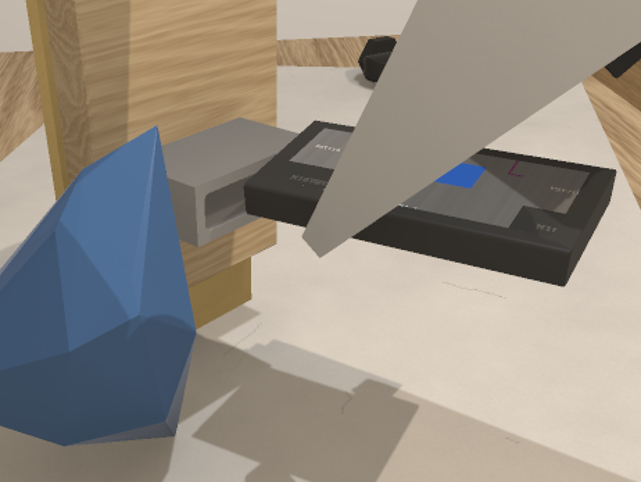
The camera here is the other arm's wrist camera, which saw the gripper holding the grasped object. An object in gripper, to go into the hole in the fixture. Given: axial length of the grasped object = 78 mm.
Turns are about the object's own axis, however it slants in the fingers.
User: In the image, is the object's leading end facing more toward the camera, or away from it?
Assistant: away
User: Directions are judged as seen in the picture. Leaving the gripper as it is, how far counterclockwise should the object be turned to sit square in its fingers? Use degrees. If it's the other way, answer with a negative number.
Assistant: 0
